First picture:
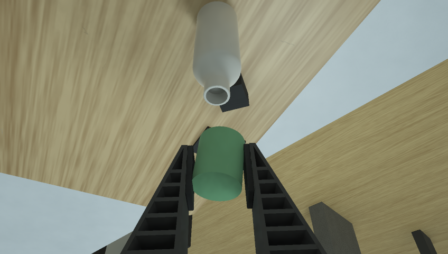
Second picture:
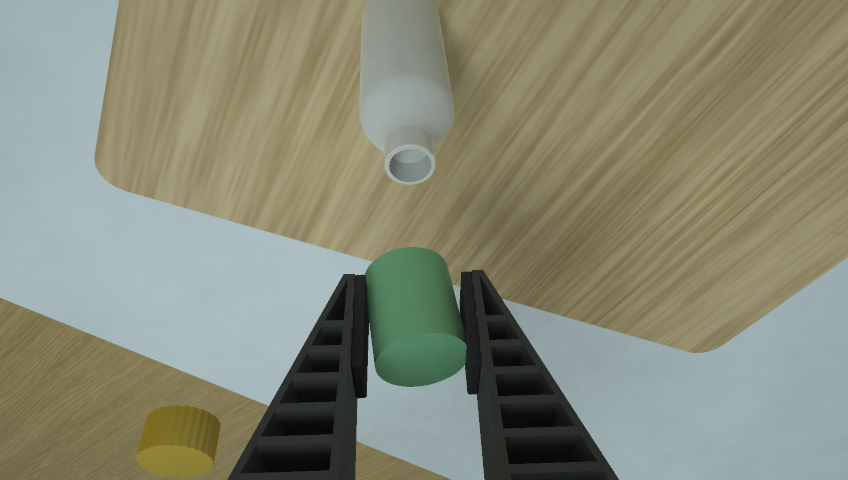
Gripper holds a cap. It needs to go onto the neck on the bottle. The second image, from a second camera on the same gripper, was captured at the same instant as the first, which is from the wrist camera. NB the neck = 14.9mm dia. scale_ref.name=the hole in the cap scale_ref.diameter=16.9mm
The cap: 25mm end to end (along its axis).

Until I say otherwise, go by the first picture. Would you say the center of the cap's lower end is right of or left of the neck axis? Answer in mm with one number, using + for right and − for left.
2.7
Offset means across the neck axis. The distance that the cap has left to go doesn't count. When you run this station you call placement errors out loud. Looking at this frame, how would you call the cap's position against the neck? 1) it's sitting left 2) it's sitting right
2
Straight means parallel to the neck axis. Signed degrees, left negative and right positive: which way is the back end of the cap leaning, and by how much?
-6°
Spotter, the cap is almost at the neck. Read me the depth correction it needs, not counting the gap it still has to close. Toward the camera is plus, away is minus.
-4.3 mm
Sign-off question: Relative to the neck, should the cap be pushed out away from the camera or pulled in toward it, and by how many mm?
Out away from the camera, 4.3 mm
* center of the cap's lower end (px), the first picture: (222, 141)
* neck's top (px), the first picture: (216, 96)
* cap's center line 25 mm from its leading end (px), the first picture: (216, 186)
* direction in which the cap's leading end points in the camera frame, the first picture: [0.10, -0.72, 0.69]
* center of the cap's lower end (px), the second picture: (406, 275)
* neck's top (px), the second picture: (410, 165)
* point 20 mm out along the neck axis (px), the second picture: (413, 213)
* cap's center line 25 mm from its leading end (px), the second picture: (422, 359)
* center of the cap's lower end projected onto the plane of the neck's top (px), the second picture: (401, 177)
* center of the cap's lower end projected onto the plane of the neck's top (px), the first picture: (221, 90)
